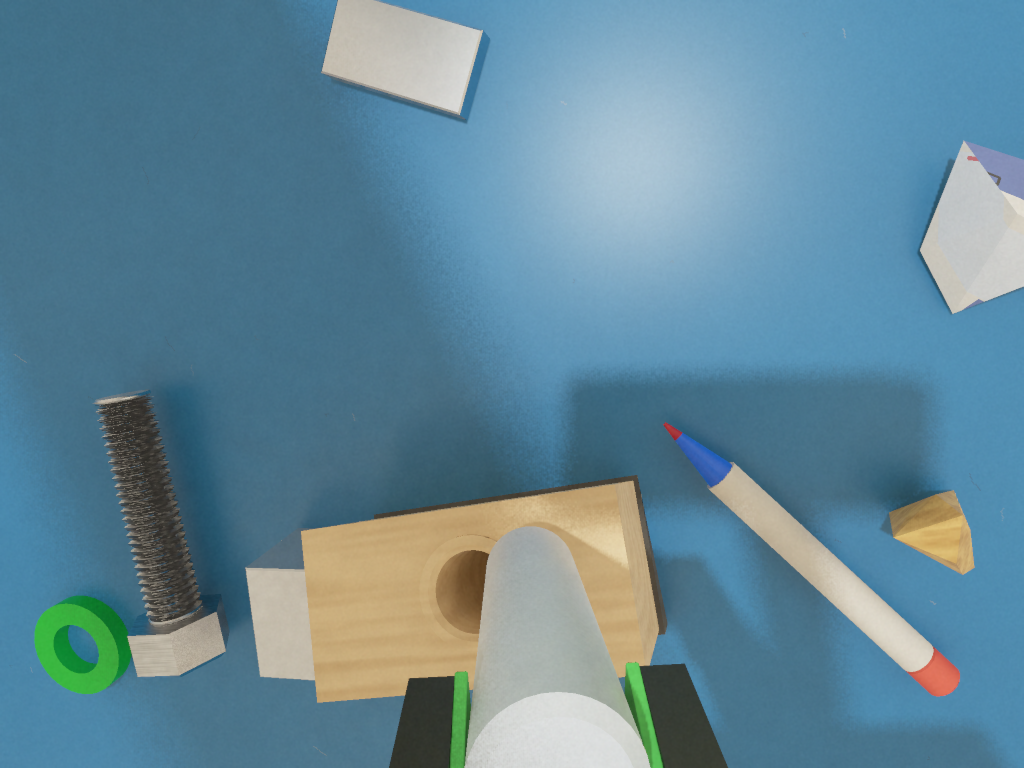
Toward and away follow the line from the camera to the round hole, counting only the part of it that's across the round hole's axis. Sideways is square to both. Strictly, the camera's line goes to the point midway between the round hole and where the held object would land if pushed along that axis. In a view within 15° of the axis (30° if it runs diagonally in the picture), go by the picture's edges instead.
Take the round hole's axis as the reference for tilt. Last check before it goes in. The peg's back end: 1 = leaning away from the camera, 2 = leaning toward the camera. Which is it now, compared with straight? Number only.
2
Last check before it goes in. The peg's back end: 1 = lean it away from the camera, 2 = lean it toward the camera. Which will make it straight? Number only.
1
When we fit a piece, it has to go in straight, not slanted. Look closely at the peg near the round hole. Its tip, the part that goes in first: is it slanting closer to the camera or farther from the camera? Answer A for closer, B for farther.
B
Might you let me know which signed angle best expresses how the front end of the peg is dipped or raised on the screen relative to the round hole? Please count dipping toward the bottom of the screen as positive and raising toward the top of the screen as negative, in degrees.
-14°
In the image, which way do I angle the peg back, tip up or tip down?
Tip down
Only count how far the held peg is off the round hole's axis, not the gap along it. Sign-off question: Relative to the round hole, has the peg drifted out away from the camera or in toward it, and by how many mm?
In toward the camera, 21.2 mm
